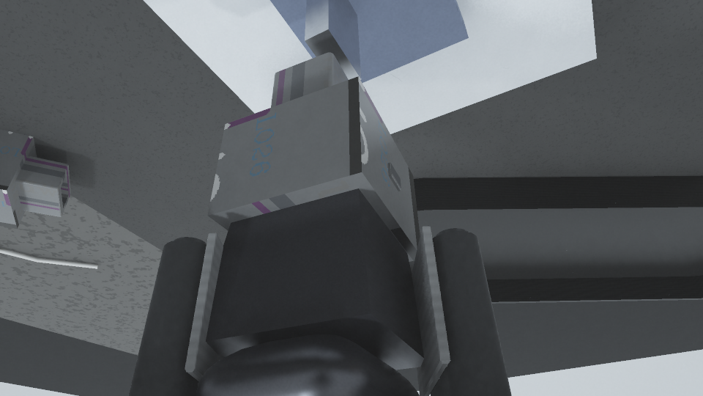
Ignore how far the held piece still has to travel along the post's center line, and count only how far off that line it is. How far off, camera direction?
2 mm too far from the camera.
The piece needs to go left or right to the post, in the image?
Right
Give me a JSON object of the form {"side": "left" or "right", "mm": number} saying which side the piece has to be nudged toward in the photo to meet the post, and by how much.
{"side": "right", "mm": 2}
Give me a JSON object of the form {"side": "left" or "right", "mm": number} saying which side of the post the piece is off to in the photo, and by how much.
{"side": "left", "mm": 2}
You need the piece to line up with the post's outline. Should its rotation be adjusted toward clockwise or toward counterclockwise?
It should be adjusted toward counterclockwise.
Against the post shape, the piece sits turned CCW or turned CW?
CW
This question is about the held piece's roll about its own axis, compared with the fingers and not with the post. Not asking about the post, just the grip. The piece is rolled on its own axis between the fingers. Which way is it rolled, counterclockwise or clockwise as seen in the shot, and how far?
Counterclockwise, 23°
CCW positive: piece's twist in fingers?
+23°
